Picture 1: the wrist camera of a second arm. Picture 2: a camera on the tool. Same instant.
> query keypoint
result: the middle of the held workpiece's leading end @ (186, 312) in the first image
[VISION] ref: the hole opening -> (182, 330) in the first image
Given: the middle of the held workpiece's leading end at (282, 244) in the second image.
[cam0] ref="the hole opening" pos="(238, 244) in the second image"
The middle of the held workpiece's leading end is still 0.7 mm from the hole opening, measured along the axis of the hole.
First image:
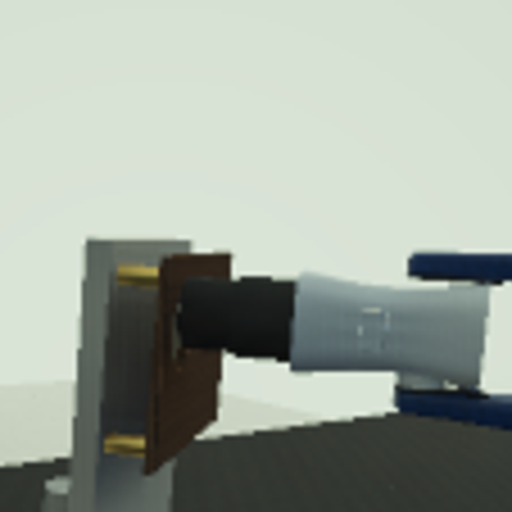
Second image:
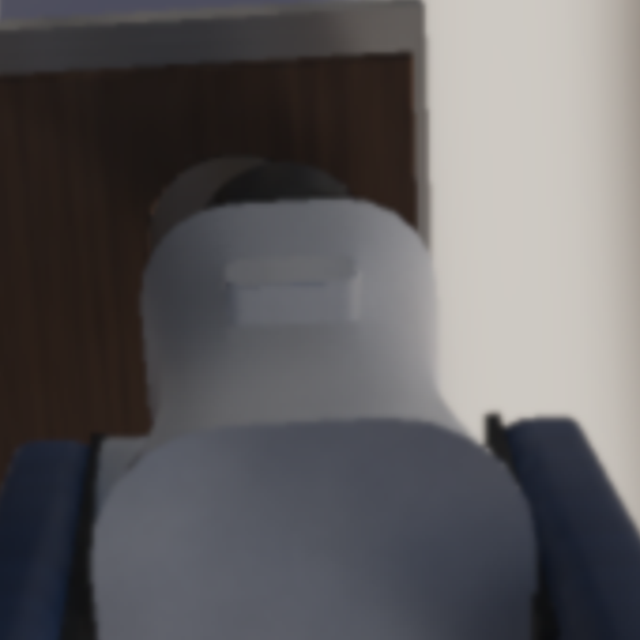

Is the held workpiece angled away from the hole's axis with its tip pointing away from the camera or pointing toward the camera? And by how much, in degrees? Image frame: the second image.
away, 1 degree
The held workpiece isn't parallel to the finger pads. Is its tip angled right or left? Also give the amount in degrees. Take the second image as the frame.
left, 1 degree
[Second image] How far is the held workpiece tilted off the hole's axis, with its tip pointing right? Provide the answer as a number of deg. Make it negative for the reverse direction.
-1
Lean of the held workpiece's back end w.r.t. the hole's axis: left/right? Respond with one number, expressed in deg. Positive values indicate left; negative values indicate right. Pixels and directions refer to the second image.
-1
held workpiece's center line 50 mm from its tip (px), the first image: (390, 329)
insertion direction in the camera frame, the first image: [-0.97, -0.12, 0.23]
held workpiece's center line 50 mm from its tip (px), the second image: (302, 463)
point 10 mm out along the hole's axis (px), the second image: (236, 278)
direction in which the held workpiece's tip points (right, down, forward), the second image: [0.01, -0.27, 0.96]
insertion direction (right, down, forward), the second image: [0.03, -0.29, 0.96]
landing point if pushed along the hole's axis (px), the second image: (282, 242)
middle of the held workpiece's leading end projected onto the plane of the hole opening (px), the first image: (183, 312)
